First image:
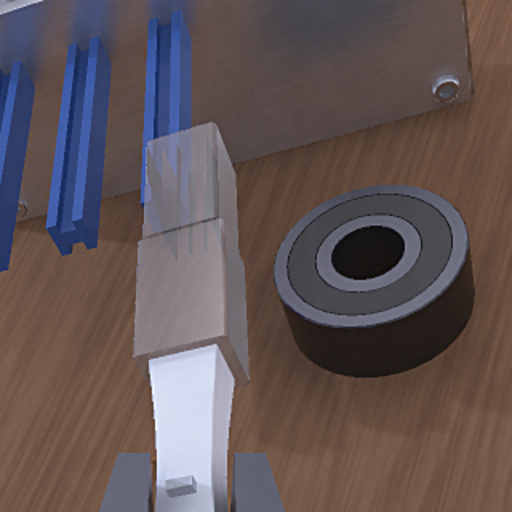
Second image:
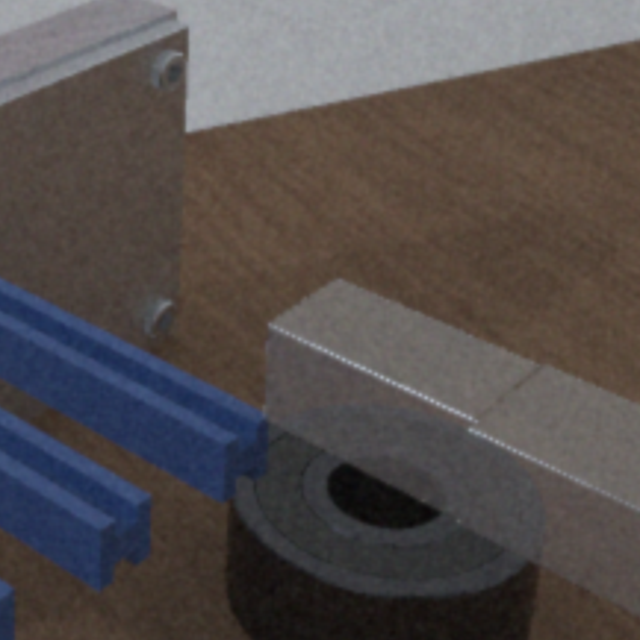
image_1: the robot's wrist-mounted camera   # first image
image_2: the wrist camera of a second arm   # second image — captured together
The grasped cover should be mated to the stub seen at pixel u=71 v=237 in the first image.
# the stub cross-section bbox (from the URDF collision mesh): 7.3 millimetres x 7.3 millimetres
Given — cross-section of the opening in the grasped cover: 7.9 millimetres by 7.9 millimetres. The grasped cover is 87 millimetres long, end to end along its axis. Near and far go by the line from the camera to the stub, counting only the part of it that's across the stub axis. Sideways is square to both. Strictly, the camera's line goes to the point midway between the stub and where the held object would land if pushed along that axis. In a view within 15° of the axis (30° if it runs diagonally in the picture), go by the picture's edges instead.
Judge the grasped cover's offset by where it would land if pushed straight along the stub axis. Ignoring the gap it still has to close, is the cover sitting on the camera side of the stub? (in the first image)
Yes
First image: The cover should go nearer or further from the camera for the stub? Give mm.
Further, 20.0 mm.
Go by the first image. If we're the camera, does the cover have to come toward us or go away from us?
away from us
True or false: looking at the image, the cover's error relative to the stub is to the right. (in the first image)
True
